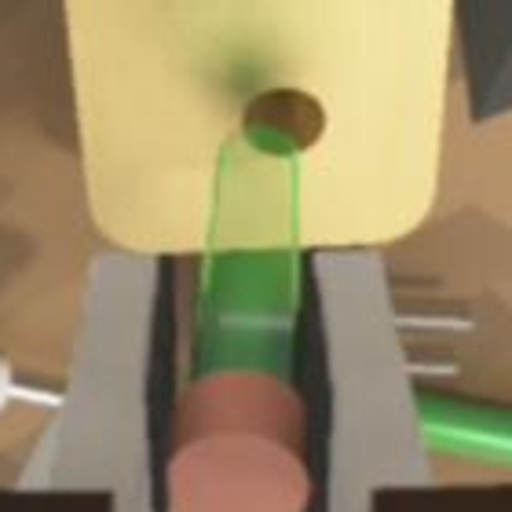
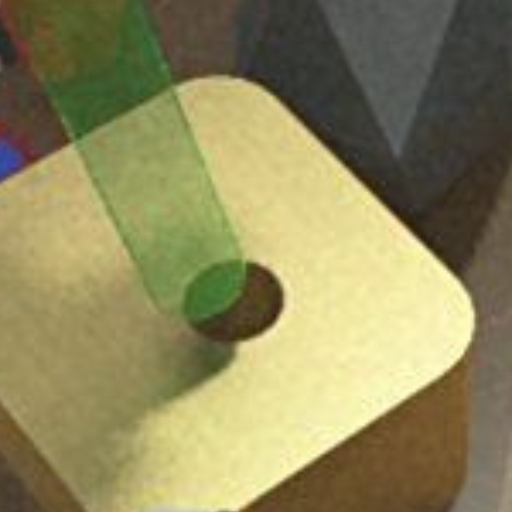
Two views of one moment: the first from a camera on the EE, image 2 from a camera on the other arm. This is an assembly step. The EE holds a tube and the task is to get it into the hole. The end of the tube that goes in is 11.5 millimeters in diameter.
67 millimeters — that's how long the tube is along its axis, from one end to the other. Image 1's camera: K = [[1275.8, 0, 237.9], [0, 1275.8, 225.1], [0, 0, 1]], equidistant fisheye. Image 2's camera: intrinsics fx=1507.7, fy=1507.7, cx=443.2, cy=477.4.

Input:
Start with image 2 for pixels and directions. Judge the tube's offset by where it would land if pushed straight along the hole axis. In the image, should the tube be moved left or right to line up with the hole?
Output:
Right
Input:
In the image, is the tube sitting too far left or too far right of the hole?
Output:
Left
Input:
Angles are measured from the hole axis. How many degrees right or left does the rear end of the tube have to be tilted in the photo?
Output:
8° right.
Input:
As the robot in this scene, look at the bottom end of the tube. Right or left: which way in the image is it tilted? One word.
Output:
right
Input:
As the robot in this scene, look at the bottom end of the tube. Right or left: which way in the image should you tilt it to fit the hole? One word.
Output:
left
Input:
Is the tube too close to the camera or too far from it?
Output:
Too close
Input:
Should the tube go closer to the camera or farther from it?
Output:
Farther
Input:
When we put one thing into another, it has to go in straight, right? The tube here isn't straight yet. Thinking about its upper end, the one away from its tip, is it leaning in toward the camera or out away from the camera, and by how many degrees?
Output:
Out away from the camera, 7 degrees.
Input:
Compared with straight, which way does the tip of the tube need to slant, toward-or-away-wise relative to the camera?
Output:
Away from the camera
